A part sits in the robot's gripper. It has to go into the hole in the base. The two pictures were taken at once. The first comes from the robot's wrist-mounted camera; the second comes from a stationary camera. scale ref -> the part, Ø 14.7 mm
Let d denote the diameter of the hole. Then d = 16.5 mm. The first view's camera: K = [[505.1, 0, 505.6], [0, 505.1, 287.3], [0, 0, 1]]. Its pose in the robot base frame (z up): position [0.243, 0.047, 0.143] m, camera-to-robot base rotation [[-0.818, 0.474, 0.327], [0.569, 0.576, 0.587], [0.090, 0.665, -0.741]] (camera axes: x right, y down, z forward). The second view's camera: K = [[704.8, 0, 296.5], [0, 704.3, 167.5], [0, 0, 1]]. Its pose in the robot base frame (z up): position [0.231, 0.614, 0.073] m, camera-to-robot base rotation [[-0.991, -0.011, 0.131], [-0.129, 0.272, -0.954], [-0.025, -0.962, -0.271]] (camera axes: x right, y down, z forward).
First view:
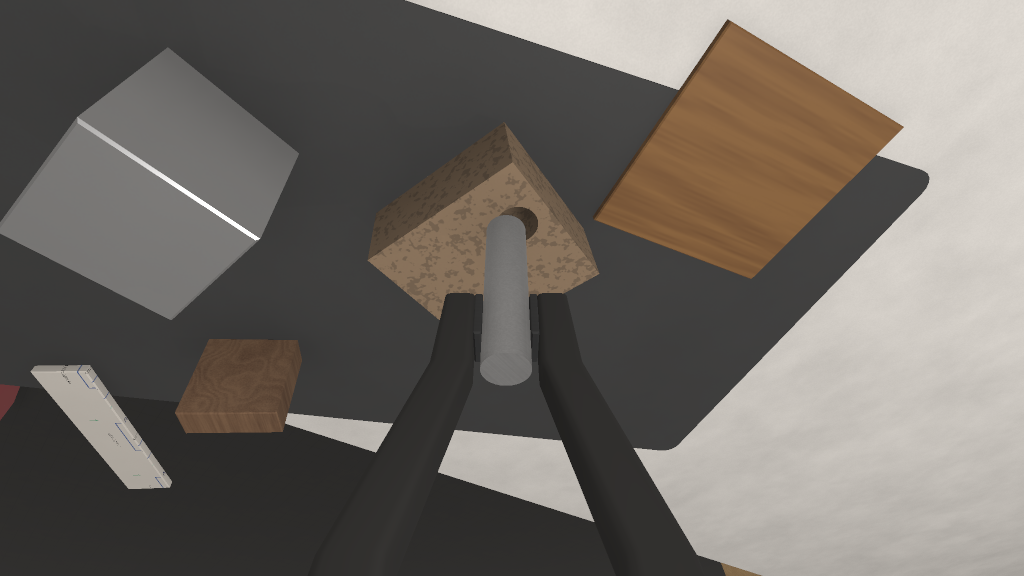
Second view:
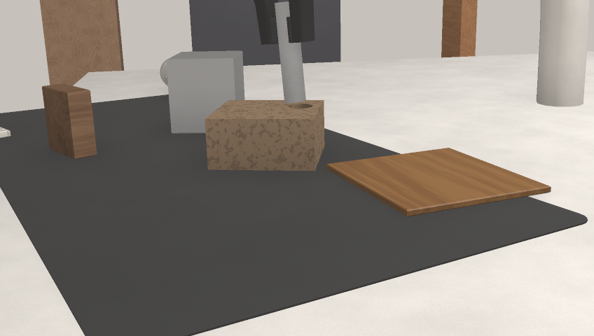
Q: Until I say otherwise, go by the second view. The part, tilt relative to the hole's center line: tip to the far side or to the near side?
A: near side
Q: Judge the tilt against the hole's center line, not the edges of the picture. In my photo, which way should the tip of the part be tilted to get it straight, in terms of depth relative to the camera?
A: Away from the camera
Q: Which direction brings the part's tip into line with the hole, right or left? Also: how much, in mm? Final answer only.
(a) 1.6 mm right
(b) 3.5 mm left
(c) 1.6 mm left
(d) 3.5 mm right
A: d
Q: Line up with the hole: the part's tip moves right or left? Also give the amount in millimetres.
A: 3.5 mm right
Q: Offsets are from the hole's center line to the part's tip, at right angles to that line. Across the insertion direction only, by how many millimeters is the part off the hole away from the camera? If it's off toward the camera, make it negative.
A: +2.6 mm
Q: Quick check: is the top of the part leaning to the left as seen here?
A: Yes.
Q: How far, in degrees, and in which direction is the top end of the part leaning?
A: 4° to the left
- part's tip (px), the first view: (506, 231)
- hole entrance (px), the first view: (516, 225)
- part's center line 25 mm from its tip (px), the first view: (506, 274)
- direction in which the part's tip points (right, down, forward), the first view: [0.00, -0.67, 0.74]
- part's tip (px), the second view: (295, 101)
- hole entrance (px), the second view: (300, 106)
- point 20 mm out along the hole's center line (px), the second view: (299, 76)
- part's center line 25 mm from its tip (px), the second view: (291, 64)
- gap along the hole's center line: 2.9 mm
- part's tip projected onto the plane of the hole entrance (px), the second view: (295, 105)
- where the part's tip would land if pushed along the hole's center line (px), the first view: (505, 226)
